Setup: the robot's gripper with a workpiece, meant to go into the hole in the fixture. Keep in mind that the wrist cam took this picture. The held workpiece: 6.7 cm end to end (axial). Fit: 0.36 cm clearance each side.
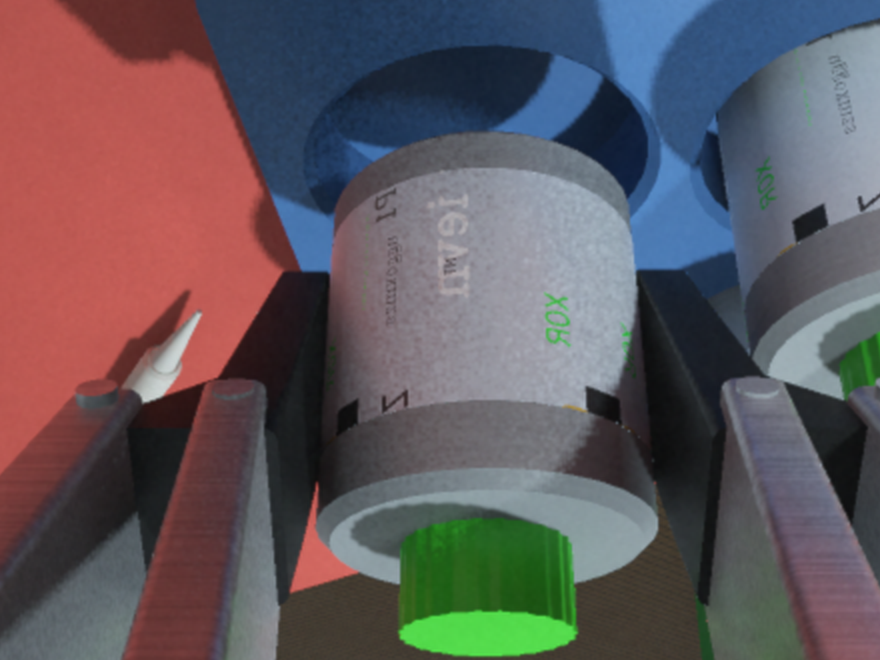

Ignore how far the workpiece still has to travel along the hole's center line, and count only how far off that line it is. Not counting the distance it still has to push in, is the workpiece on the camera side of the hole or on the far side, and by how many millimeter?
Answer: On the far side, 2 mm.
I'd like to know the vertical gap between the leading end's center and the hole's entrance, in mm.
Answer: 8 mm
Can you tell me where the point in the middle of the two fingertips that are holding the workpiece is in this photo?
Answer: (481, 339)
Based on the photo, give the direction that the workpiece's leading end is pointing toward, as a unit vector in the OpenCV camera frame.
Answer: [0.01, -0.88, 0.47]
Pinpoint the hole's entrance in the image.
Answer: (480, 173)
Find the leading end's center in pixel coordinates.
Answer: (480, 218)
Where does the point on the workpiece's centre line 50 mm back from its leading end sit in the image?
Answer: (485, 514)
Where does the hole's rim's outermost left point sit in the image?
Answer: (316, 178)
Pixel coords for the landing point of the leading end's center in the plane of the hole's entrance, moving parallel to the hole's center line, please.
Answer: (480, 179)
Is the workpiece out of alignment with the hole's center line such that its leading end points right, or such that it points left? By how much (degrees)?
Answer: 0°
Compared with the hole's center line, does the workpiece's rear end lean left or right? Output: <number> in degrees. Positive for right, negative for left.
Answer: 0
